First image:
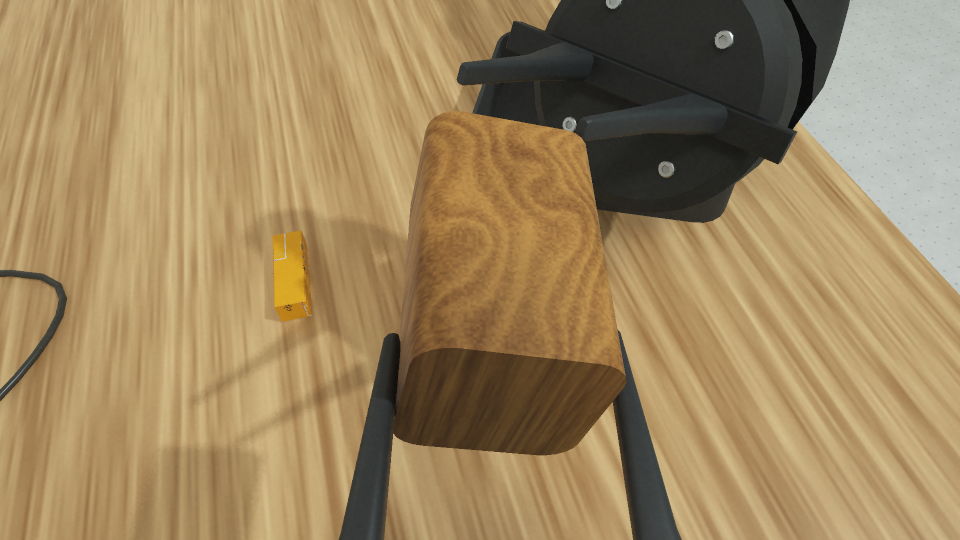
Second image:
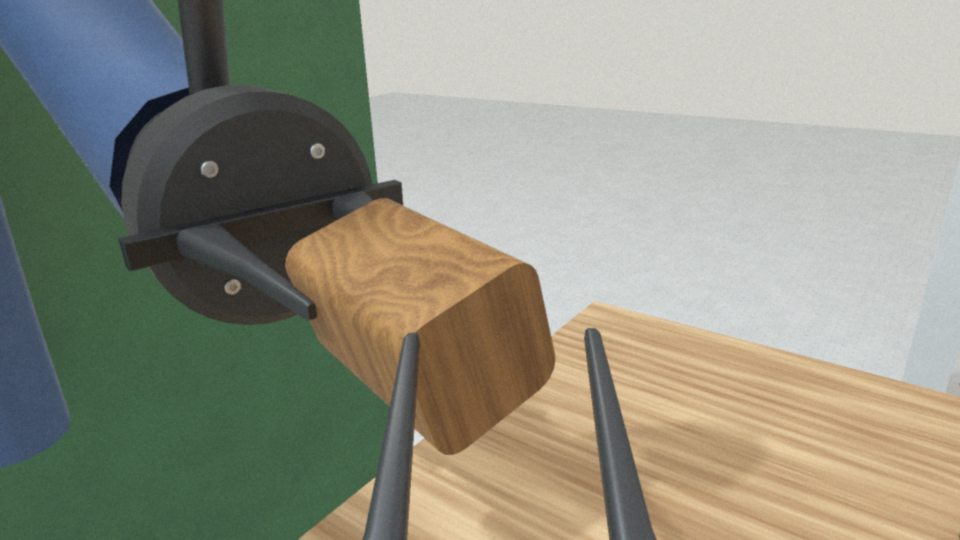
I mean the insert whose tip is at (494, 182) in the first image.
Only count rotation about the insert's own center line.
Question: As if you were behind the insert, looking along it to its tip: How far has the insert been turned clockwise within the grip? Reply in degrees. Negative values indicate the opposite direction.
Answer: 15.2
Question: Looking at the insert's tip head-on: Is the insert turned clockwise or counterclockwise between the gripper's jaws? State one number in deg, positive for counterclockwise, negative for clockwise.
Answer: 15.2
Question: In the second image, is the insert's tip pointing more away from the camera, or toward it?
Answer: toward
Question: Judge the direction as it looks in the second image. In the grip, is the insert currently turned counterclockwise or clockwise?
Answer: counterclockwise
